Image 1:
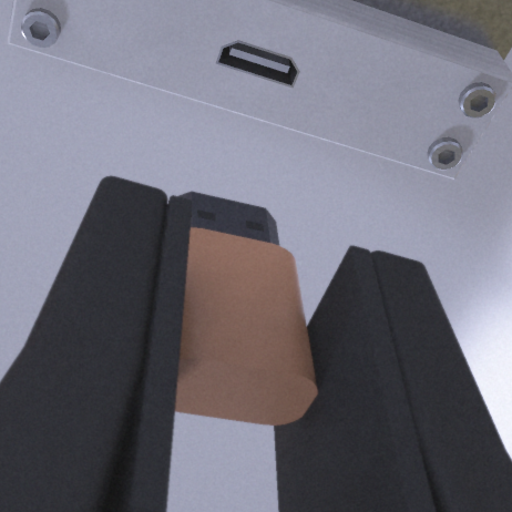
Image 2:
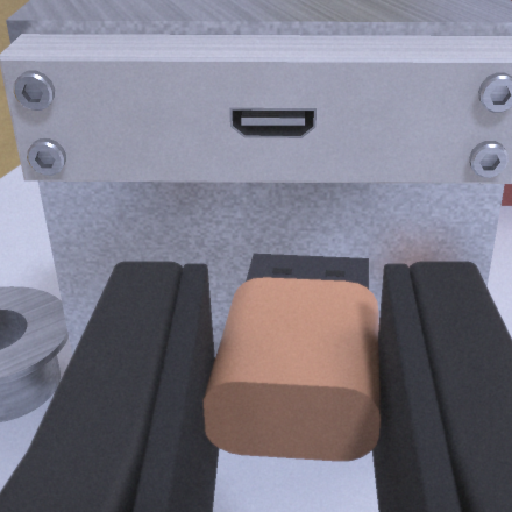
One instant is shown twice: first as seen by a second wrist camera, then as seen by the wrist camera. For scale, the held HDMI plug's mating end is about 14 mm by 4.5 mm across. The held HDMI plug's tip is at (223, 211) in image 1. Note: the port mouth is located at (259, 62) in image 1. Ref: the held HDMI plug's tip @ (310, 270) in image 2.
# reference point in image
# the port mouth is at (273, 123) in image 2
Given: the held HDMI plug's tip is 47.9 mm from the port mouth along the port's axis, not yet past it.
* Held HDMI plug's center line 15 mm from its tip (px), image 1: (229, 298)
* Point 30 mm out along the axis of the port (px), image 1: (264, 149)
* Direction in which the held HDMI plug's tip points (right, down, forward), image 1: [-0.05, -0.66, 0.75]
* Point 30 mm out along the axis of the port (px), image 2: (267, 203)
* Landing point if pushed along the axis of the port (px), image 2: (307, 122)
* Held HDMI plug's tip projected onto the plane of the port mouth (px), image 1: (227, 53)
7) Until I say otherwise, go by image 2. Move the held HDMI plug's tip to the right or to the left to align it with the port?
Left
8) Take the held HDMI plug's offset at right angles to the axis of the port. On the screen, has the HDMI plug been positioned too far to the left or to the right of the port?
It has been positioned too far to the right.
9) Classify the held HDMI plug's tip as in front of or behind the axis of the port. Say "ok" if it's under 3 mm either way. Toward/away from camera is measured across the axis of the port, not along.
ok
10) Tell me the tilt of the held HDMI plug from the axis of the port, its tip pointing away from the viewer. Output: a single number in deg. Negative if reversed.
2.7
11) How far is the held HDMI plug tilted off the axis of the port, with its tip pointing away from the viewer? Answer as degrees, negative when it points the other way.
2.7
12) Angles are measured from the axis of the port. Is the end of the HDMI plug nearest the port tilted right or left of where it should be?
right
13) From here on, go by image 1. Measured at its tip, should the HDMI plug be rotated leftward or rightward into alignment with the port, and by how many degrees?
Rightward, 3.3°
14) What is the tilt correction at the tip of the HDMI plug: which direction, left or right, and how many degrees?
Right, 3.3°
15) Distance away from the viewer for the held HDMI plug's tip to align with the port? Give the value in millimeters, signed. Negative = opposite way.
2
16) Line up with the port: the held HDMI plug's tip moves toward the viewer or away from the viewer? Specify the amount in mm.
2 mm away
